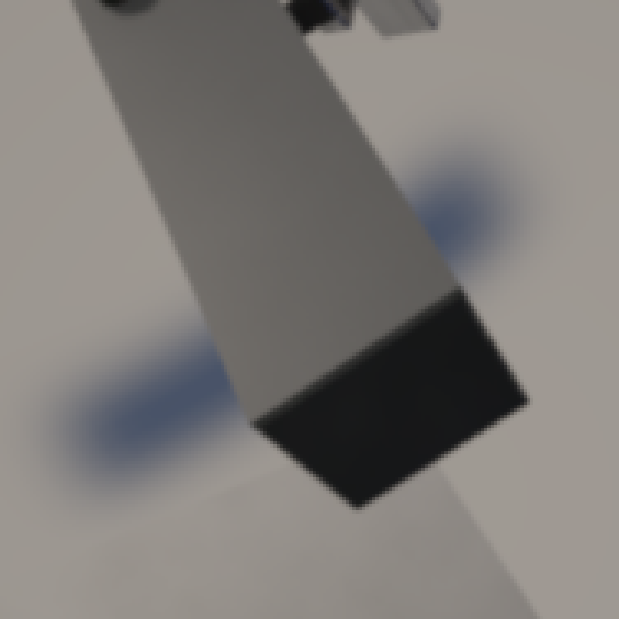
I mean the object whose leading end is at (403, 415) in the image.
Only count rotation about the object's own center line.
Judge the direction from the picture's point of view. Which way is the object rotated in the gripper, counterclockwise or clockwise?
clockwise

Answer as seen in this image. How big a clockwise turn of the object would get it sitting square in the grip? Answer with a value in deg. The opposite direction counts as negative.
-10
